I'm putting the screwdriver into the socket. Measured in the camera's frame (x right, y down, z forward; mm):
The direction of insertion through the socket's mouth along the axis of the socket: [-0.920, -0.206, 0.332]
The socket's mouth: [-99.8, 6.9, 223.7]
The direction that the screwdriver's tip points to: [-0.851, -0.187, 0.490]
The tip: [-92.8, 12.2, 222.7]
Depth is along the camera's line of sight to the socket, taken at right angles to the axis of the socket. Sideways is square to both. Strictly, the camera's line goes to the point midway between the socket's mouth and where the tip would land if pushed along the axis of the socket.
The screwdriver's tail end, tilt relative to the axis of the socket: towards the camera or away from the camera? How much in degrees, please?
towards, 10°
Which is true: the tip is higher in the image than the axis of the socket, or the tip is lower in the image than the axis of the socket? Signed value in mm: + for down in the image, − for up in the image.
3.3
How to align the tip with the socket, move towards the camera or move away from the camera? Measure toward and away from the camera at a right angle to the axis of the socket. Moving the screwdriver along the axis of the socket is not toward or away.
towards
